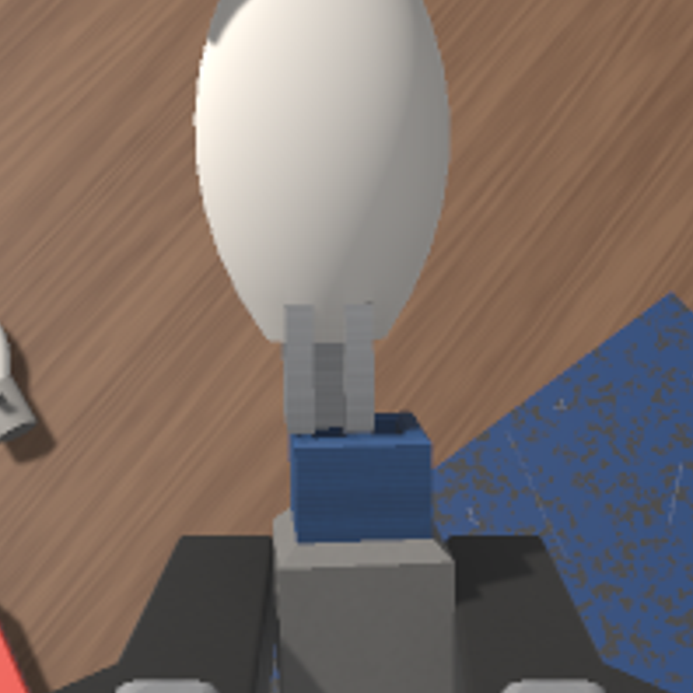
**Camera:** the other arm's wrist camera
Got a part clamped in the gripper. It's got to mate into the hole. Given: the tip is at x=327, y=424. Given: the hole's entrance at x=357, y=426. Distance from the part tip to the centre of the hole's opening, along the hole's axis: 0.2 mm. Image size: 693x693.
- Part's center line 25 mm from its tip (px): x=322, y=95
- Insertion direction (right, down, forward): [0.01, 0.97, 0.26]
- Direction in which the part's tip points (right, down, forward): [0.01, 0.97, 0.26]
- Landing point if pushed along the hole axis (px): x=327, y=426
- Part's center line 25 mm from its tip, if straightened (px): x=321, y=95
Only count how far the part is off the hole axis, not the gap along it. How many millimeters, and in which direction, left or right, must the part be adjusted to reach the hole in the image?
2.3 mm, right
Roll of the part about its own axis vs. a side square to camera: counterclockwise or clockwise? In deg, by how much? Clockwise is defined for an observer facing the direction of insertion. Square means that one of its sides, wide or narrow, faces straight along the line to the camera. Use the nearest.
Counterclockwise, 3.9 deg
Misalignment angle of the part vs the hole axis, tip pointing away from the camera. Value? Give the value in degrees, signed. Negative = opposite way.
0.0
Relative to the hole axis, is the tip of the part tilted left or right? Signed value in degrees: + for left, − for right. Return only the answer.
0.2
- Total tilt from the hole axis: 0.2 deg
